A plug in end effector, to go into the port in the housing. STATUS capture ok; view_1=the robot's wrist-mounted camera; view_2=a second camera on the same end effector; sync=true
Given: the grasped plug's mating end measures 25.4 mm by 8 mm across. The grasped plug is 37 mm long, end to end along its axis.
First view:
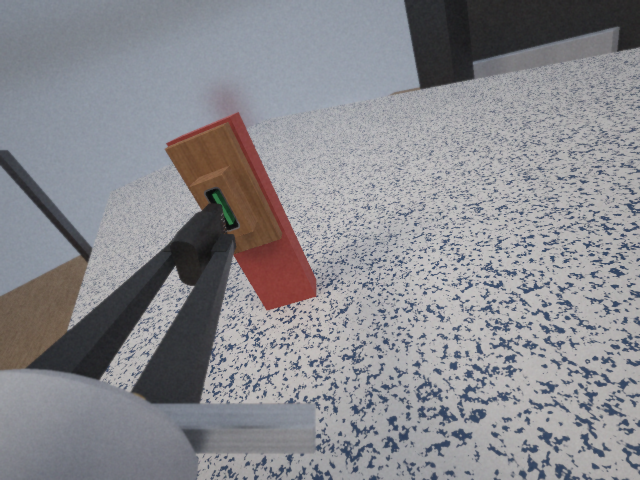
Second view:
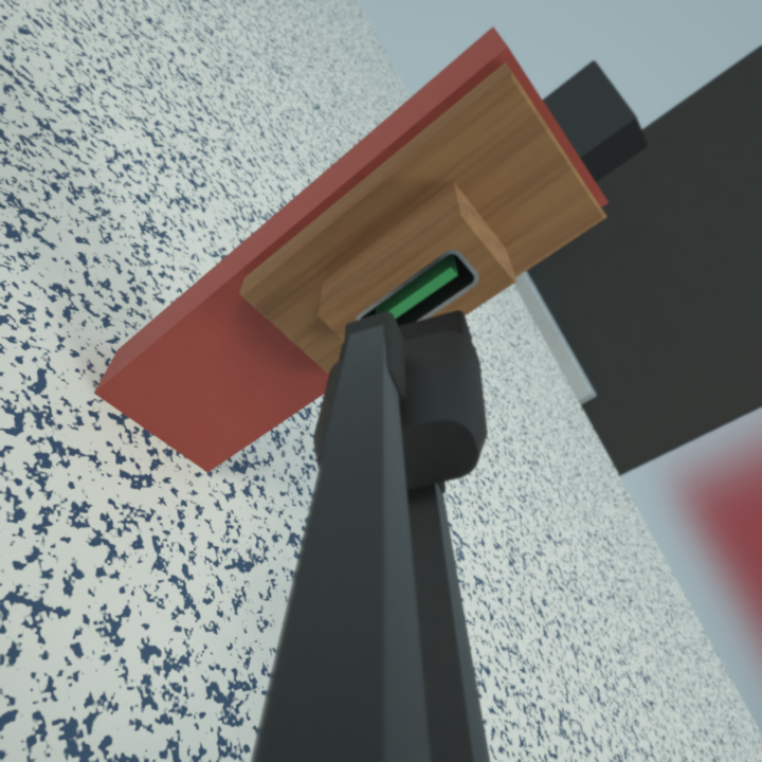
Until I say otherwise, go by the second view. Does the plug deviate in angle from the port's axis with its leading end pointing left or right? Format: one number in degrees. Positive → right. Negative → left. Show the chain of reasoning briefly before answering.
Leading end at (406, 342)
20 mm back along its center line: (401, 399)
If it were straight, that would be at (409, 407)
The difference has a component of 7.3 px left
At about 5.74 px/mm, that's 7.3 / 5.74 = 1.3 mm
Its tail end leans asin(1.3 / 20) = 4° that way, so its leading end points right
Answer: 4
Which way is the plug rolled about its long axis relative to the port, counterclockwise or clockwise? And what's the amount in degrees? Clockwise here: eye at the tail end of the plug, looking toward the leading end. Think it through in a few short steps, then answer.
Across its leading end, its midline runs from (347, 358) to (468, 325)
Matched to the port, that would run from (358, 374) to (458, 307)
So it's rolled about 20° clockwise
Answer: 20 degrees clockwise
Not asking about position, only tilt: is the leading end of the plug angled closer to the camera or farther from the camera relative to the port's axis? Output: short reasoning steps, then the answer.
If it were straight, the plug would be seen about 35° from end-on
It's seen about 30° from end-on
Its tail end leans 35 - 30 = 5° closer to the camera, so its leading end points farther from the camera
Answer: Farther
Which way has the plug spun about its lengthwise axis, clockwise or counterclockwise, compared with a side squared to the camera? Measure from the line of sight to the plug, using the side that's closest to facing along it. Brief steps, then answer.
Across its leading end, its midline runs from (347, 358) to (468, 325)
Square to the camera, that would run from (342, 337) to (470, 346)
So it's rolled about 22° counterclockwise
Answer: Counterclockwise
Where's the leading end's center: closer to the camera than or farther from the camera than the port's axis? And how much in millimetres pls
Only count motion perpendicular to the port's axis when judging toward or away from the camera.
1.8 mm farther
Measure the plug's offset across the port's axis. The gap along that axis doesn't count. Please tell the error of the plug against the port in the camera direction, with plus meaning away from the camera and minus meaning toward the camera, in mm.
+1.8 mm
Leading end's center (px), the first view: (218, 224)
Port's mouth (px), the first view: (222, 210)
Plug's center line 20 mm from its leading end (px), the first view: (203, 244)
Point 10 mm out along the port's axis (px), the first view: (217, 217)
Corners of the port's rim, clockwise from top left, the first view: (204, 192), (217, 187), (239, 226), (226, 231)
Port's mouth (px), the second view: (415, 300)
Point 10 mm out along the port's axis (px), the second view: (417, 326)
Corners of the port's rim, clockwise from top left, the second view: (356, 320), (453, 250), (477, 279), (381, 344)
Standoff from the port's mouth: 12.7 mm
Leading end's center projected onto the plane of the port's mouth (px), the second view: (404, 308)
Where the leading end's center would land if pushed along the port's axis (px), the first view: (225, 214)
